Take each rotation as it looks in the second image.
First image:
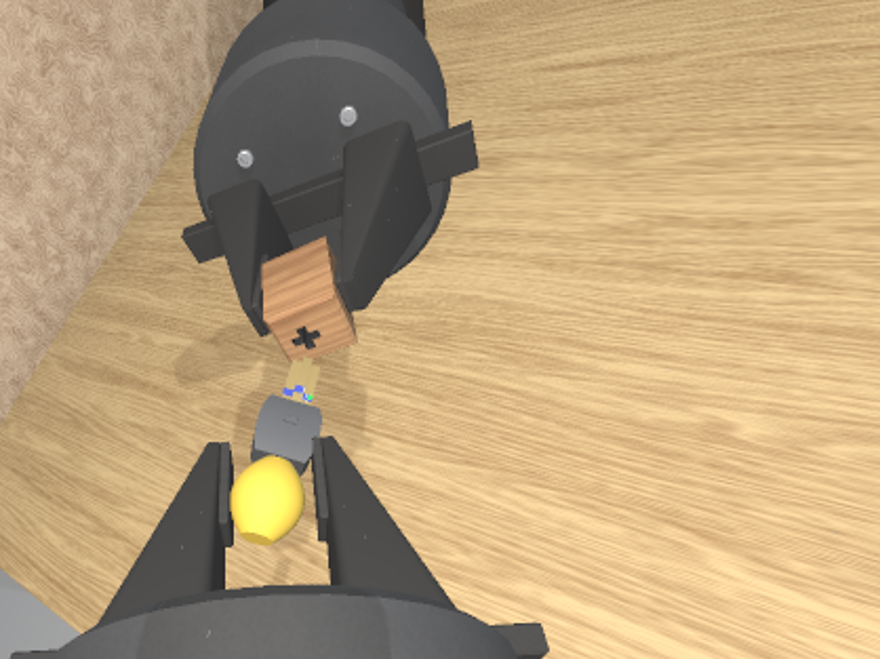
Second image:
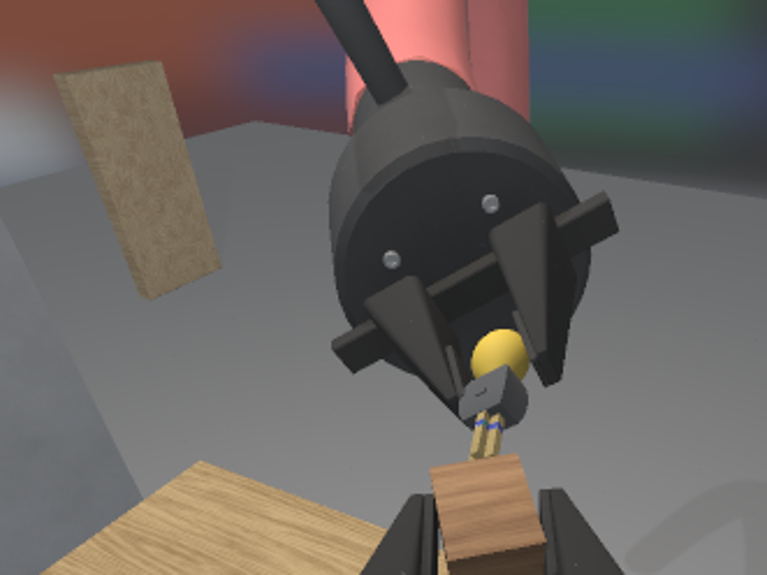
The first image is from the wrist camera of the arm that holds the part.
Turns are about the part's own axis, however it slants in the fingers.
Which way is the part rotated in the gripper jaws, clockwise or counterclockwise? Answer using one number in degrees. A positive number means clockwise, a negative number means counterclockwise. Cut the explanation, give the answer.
-10
